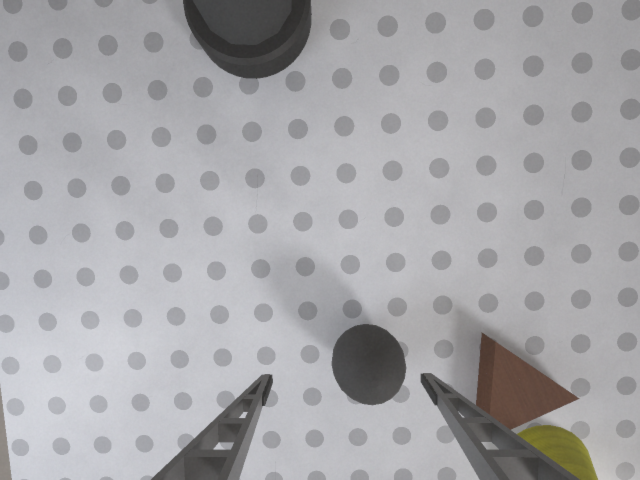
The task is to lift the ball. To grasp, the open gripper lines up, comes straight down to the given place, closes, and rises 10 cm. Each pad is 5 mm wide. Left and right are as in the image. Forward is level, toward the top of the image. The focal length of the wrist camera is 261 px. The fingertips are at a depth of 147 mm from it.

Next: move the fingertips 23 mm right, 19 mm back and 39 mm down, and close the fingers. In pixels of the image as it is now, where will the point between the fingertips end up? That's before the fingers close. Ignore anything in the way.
[374, 373]

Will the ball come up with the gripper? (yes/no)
yes

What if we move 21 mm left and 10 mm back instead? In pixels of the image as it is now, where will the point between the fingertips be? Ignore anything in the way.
[308, 394]

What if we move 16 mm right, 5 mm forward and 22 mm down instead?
[367, 350]

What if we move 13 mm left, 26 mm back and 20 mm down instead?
[322, 398]
